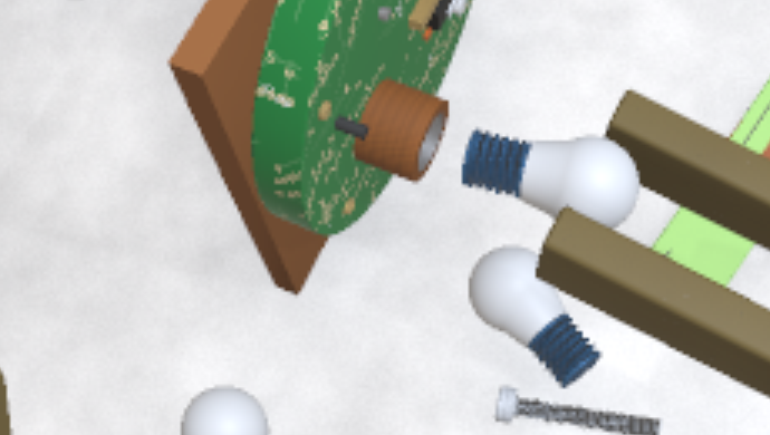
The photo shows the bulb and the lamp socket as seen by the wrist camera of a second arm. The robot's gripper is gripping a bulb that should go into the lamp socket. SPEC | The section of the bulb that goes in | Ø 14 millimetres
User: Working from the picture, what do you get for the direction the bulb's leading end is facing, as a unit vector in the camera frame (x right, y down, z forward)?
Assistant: [-0.95, -0.23, 0.23]
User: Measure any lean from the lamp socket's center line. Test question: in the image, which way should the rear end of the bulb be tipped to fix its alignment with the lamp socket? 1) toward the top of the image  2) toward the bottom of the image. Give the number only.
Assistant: 2
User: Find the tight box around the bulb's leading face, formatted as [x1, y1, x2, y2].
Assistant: [460, 128, 477, 184]
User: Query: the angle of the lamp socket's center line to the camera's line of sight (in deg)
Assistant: 78°
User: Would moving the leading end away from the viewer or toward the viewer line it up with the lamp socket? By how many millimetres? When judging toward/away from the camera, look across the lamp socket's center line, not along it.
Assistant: Unclear from this view: probably between 7.0 mm toward and 9.0 mm away. A closer look or another angle would help.
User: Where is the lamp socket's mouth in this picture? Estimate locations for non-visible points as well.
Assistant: (431, 141)
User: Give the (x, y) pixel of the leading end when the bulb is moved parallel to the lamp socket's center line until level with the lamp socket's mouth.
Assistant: (431, 141)
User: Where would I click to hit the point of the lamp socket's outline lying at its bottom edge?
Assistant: (419, 171)
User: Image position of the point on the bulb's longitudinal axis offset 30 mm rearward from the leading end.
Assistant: (595, 186)
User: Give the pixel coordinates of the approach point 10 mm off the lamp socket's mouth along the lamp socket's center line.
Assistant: (470, 157)
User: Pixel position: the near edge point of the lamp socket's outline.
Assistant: (424, 139)
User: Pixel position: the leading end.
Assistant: (469, 156)
